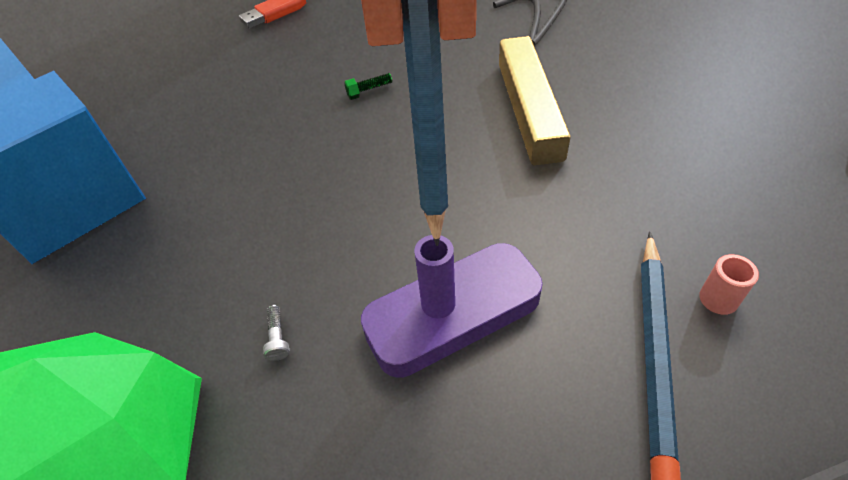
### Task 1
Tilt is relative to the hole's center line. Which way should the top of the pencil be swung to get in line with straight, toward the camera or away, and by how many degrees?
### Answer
Toward the camera, 5°

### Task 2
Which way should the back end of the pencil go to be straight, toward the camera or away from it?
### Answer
Toward the camera, by 5°.

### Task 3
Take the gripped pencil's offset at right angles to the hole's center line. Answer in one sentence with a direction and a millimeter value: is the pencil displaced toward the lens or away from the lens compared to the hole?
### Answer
It is displaced 0.7 mm away from the lens.

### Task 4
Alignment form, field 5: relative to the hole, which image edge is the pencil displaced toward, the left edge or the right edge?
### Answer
Right edge
